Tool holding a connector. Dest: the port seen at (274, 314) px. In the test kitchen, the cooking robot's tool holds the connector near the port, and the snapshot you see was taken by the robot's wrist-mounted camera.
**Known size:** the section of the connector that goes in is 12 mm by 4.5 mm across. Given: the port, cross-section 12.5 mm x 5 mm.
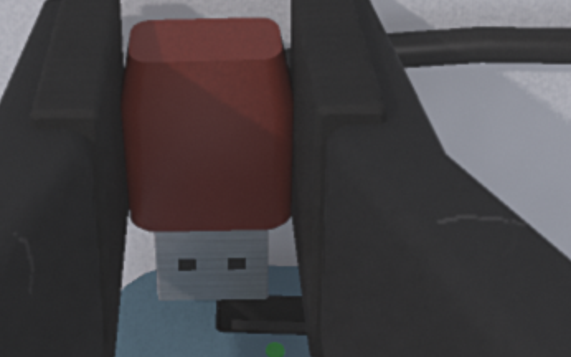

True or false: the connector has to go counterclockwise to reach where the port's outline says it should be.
False.

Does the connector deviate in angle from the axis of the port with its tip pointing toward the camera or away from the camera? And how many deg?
Away, 3 degrees

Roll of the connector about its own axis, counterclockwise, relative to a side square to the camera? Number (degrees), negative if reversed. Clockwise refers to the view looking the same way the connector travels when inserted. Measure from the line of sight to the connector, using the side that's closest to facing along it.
0

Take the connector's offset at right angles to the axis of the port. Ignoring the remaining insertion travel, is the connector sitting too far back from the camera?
Yes.
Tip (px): [212, 285]
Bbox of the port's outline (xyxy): [217, 296, 332, 333]
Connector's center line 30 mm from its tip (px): [205, 67]
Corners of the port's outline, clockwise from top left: [219, 296], [330, 299], [332, 333], [217, 330]
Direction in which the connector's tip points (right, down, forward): [0.04, 0.86, 0.52]
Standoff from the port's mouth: 3.7 mm
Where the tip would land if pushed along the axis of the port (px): [213, 309]
